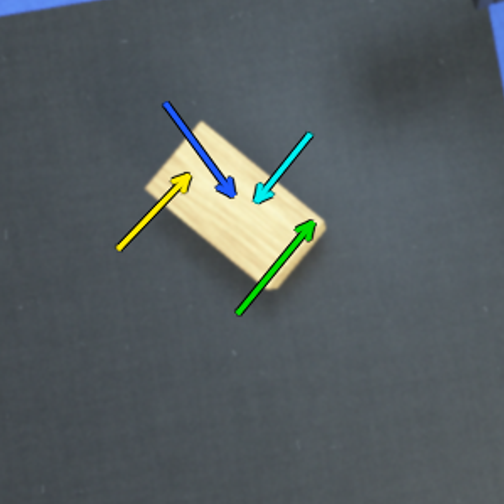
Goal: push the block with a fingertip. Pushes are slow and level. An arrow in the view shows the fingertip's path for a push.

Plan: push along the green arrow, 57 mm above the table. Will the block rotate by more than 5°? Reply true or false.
true
